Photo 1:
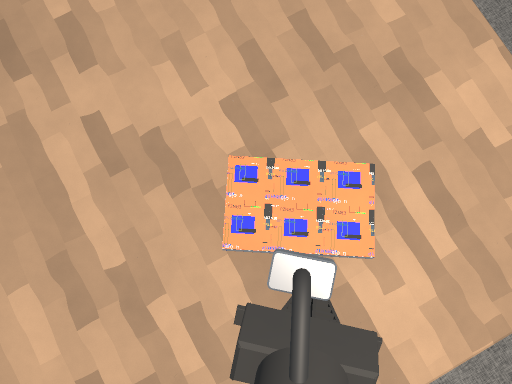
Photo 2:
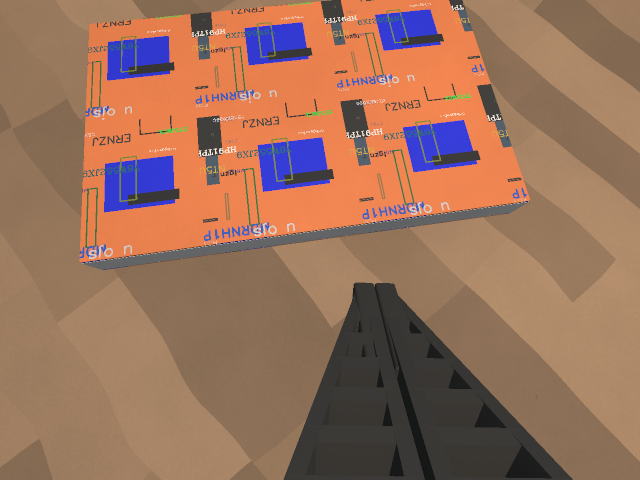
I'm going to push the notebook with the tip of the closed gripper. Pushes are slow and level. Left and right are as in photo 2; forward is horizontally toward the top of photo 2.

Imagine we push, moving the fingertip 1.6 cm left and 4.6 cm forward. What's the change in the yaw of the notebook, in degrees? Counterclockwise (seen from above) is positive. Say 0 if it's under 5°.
0
